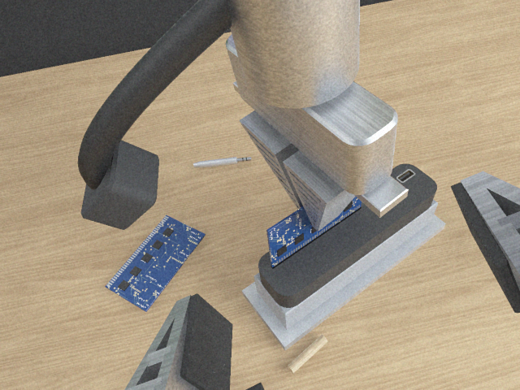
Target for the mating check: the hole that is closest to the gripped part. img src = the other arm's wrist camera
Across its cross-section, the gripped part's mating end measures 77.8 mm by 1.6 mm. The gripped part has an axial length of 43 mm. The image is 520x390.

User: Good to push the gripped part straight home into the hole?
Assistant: Yes. It's lined up and straight, so guide it straight in.
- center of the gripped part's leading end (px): (317, 235)
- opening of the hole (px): (318, 235)
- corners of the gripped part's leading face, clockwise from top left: (273, 264), (357, 206), (358, 208), (274, 266)
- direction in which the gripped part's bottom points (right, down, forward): [0.08, 0.63, 0.78]
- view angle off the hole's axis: 33 degrees
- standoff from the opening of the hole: 1.3 mm
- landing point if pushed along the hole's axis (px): (317, 236)
